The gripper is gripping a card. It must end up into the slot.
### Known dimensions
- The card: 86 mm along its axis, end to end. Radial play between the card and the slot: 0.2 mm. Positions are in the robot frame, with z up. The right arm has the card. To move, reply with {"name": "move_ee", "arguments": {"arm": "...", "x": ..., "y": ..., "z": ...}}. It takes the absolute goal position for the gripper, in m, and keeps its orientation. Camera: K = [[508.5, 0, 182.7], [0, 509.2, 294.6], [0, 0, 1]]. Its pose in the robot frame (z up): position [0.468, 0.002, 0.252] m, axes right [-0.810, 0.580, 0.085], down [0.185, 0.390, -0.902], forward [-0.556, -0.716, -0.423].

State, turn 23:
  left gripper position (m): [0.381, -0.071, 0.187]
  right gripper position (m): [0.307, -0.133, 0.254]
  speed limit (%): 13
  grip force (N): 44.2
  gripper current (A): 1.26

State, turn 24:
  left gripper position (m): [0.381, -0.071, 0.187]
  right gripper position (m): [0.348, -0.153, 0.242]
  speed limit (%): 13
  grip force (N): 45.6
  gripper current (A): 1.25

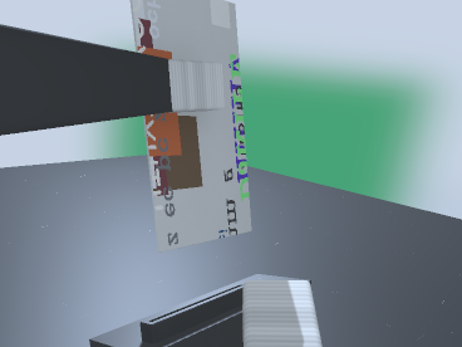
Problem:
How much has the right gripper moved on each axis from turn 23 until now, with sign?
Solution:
[0.041, -0.020, -0.012]

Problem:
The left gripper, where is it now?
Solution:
[0.381, -0.071, 0.187]

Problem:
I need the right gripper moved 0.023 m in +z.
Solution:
{"name": "move_ee", "arguments": {"arm": "right", "x": 0.348, "y": -0.153, "z": 0.265}}
